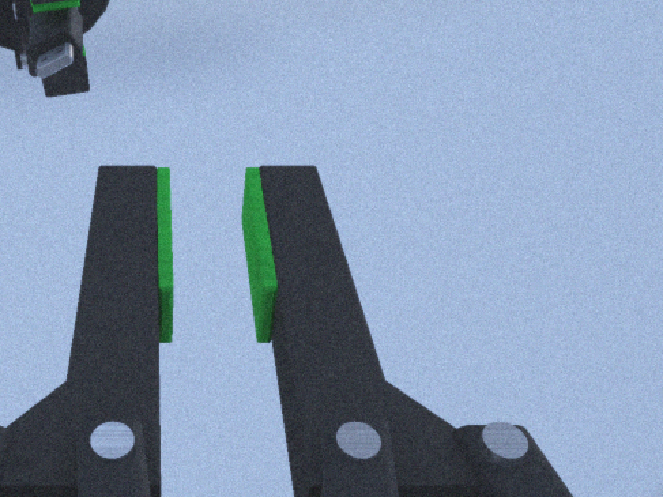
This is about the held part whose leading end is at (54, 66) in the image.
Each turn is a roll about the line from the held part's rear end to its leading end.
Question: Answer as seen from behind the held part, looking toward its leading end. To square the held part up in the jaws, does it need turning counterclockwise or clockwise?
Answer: counterclockwise

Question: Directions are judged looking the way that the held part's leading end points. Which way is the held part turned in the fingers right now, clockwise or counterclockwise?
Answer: clockwise

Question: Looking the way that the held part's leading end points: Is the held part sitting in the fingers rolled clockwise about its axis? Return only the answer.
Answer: yes

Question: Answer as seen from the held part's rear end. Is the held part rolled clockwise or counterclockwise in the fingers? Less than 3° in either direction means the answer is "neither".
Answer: clockwise
